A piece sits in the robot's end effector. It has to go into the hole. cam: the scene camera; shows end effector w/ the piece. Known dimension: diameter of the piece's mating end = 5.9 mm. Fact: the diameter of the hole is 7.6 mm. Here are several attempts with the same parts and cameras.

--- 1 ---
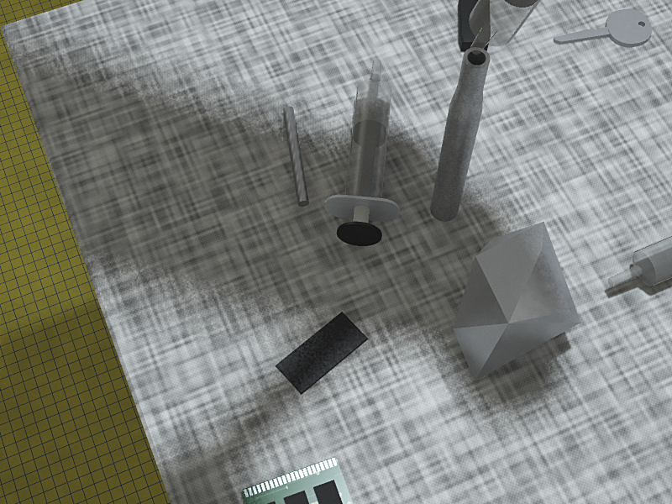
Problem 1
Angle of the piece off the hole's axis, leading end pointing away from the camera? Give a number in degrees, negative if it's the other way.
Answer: 7
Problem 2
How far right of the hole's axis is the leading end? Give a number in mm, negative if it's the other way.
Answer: -1.1
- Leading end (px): [475, 49]
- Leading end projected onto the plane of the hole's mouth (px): [474, 56]

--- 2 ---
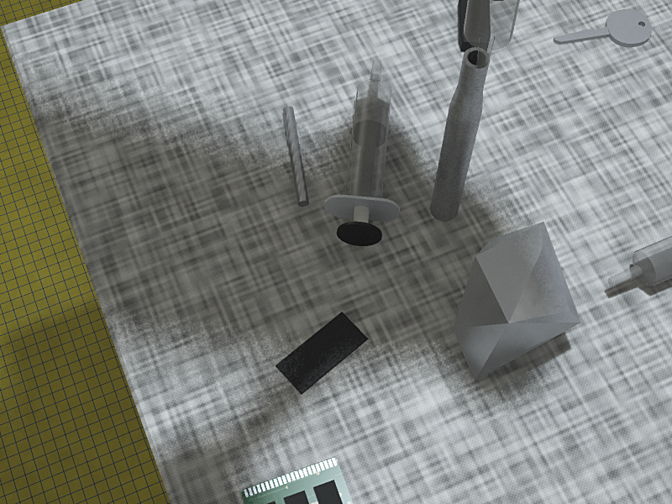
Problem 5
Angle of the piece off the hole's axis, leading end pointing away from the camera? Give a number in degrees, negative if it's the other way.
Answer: 0
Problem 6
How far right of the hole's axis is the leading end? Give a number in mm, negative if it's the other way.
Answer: 2.8
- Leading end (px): [482, 63]
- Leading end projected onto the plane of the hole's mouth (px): [482, 64]

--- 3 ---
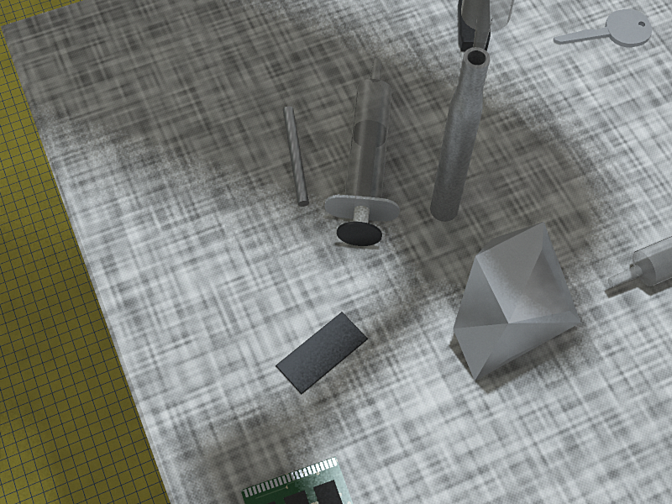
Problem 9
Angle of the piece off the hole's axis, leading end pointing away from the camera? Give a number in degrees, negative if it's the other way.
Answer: 0
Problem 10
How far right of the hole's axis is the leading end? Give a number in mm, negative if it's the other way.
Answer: 0.0
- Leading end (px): [479, 45]
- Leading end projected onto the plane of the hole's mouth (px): [476, 58]

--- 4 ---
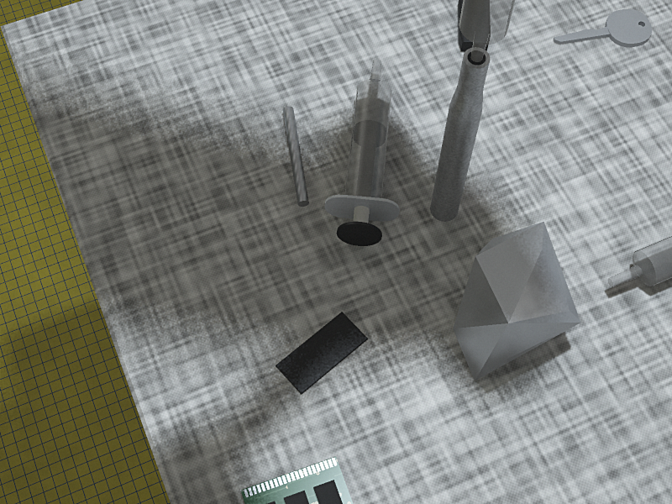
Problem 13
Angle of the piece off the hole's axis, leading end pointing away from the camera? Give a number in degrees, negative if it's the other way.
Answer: 0
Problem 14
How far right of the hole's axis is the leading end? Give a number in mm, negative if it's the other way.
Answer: 0.0
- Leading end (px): [476, 57]
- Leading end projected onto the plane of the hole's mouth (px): [476, 57]

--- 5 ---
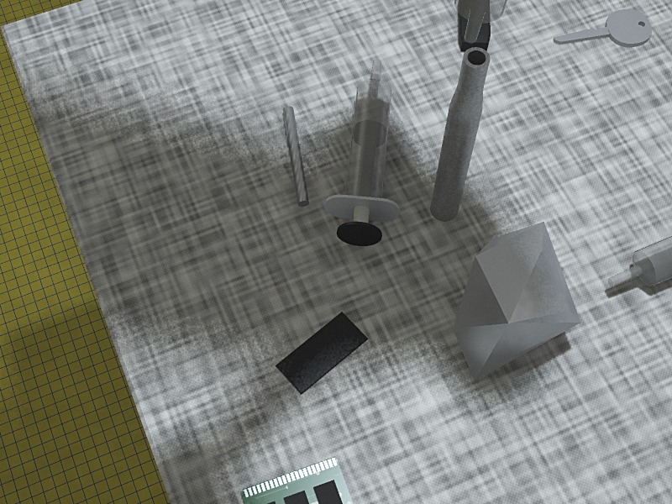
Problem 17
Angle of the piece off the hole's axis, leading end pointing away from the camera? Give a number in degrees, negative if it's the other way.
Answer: -2
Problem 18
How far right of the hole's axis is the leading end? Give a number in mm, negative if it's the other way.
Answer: -4.0
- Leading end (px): [470, 38]
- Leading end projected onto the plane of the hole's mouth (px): [465, 62]

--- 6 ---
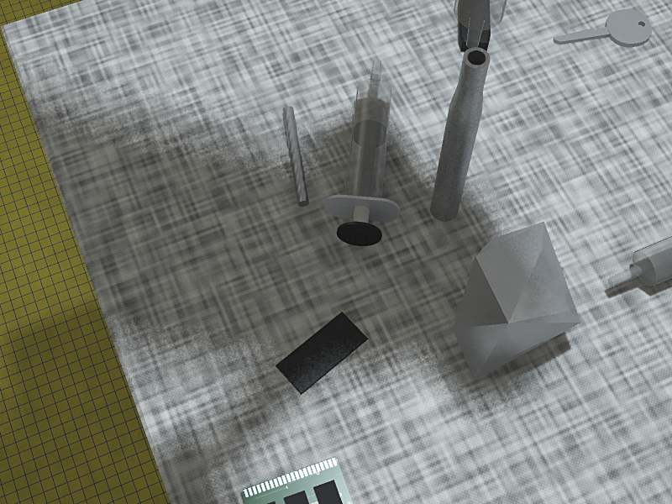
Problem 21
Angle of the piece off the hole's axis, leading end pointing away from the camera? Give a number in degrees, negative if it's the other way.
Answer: 0
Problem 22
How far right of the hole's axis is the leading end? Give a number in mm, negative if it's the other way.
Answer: -2.8
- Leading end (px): [472, 44]
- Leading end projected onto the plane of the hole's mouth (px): [468, 61]

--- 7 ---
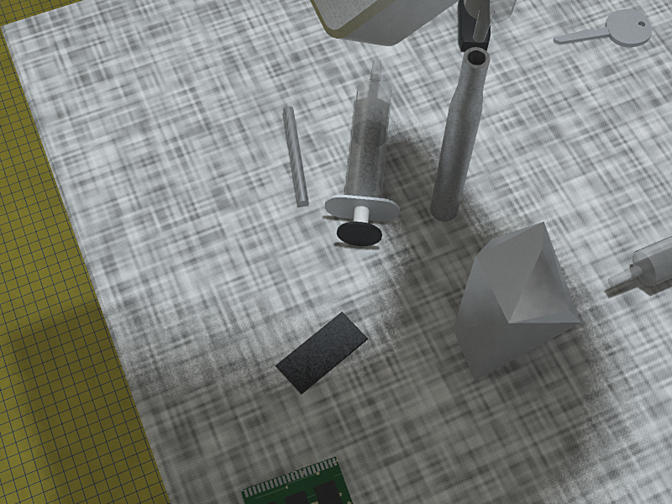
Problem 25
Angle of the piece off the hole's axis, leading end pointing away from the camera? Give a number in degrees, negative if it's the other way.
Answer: -1
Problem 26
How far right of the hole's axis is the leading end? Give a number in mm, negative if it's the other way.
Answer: -0.8
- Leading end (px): [478, 38]
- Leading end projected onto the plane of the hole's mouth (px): [475, 54]

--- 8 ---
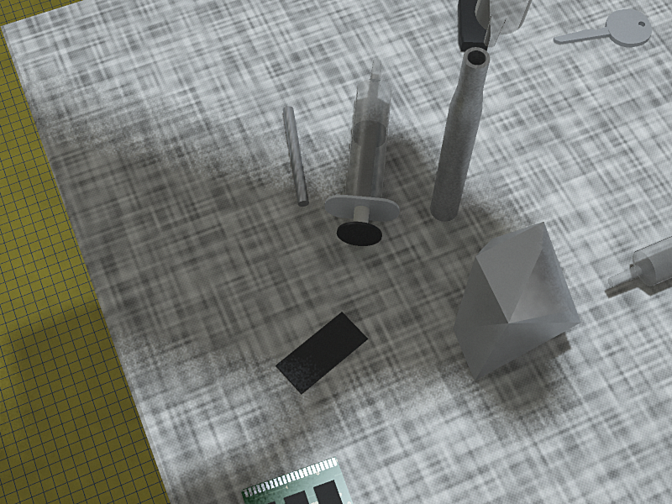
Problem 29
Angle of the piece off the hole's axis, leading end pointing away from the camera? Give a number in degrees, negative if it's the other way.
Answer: 5
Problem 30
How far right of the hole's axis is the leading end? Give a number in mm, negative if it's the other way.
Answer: 3.8
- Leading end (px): [489, 42]
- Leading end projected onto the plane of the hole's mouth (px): [486, 58]
